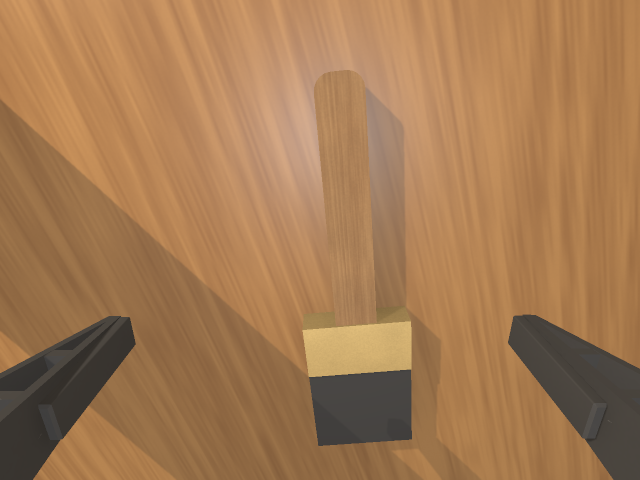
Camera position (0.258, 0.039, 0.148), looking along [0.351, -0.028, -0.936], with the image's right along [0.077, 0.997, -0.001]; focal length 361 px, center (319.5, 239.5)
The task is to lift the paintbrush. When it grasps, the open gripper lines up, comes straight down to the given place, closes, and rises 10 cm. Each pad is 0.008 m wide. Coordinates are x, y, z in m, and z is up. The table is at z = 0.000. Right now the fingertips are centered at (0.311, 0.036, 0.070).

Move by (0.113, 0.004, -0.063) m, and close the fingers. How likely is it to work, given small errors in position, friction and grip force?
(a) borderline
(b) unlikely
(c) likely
b

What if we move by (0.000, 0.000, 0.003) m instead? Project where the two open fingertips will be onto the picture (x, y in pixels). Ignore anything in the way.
(127, 338) and (516, 337)

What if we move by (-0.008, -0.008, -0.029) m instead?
(146, 258) and (443, 257)
